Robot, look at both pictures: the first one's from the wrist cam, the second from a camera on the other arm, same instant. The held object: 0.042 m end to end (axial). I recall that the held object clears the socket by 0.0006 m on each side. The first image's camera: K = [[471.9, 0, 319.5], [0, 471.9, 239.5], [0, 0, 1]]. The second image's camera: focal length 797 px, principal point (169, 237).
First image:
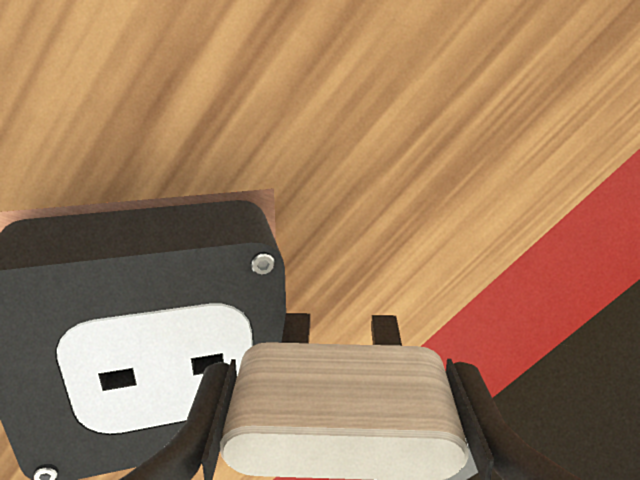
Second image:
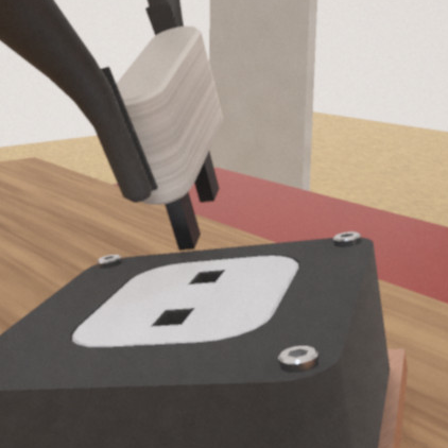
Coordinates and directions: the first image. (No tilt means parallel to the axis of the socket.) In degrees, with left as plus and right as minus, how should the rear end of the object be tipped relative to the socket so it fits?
-16.5°
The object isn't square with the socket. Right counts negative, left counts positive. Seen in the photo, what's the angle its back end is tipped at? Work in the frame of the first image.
16.5°
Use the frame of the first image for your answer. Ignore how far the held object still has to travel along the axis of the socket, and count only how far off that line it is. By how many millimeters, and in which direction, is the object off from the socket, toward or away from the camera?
6 mm toward the camera
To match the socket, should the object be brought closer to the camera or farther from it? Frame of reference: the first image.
Farther
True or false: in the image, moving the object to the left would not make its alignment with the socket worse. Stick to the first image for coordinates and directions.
True
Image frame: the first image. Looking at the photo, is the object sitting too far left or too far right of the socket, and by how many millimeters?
Too far right, 46 mm
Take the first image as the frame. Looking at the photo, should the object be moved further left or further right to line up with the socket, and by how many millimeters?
Further left, 46 mm
